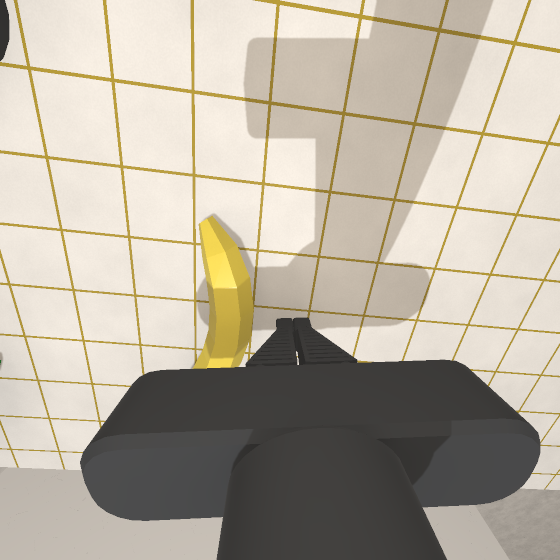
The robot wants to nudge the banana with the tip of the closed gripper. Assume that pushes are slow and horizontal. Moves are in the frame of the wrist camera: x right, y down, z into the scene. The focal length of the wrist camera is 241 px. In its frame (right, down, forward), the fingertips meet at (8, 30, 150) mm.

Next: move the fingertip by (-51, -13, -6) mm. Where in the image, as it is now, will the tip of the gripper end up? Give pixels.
(208, 308)

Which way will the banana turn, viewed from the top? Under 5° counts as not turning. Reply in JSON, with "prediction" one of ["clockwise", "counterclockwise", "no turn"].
{"prediction": "counterclockwise"}

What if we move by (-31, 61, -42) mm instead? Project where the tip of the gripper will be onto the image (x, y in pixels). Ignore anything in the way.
(228, 482)

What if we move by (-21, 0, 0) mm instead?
(258, 328)

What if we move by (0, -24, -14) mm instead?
(294, 290)

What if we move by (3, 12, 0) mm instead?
(297, 347)
